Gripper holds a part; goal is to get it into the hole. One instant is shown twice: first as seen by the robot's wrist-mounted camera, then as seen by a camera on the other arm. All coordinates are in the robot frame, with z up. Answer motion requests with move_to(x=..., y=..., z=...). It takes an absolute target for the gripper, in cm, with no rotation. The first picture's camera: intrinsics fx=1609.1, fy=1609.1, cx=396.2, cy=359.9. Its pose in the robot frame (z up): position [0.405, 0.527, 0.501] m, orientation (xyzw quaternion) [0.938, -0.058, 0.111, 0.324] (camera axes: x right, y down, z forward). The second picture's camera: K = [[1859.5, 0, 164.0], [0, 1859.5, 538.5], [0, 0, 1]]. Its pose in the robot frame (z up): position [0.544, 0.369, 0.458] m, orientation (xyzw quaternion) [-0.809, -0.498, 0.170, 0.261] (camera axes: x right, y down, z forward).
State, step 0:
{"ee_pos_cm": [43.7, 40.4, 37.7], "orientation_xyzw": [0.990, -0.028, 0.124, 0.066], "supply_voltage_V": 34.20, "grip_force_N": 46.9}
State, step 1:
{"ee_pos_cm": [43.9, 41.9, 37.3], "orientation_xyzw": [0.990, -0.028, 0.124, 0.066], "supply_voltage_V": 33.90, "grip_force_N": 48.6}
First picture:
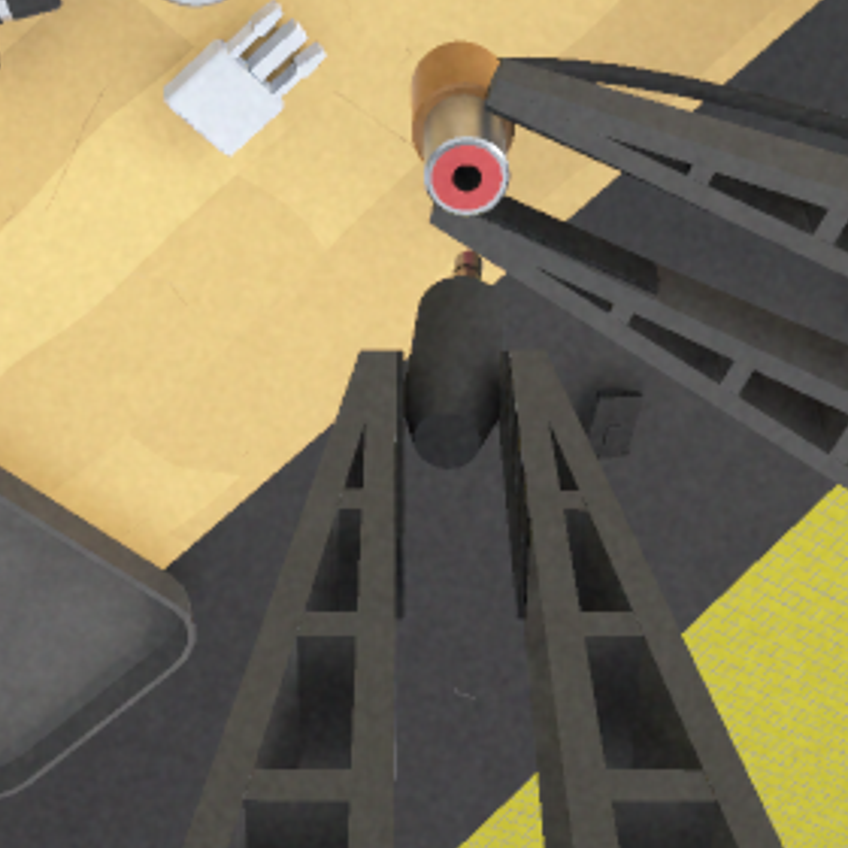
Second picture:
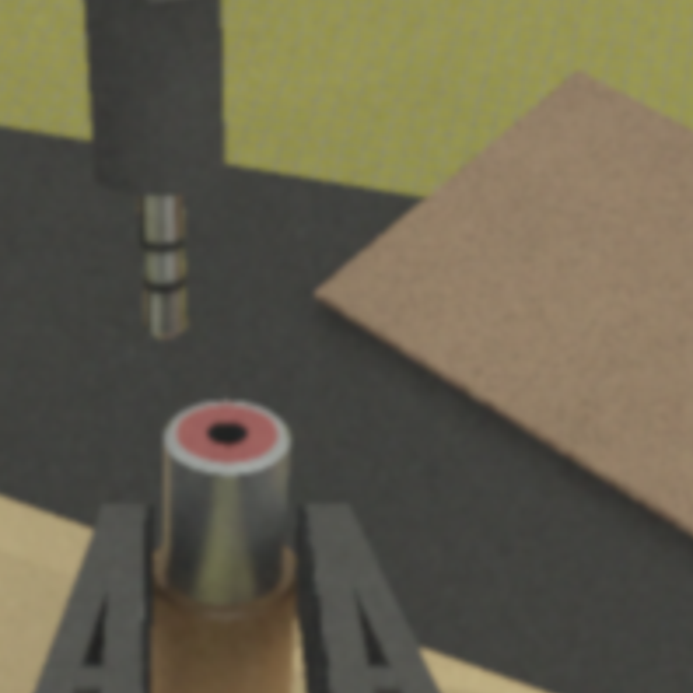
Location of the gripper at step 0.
[43.7, 40.4, 37.7]
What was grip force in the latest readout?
48.6 N
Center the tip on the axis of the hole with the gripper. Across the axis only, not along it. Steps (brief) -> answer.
Now at [43.9, 41.9, 37.3]
Move by [0.0, 0.6, -0.1]
x: 43.9 + 0.0 = 43.9
y: 41.9 + 0.6 = 42.5
z: 37.3 - 0.1 = 37.2
So: move_to(x=43.9, y=42.5, z=37.2)
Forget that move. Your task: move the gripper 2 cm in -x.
move_to(x=41.9, y=41.9, z=37.3)
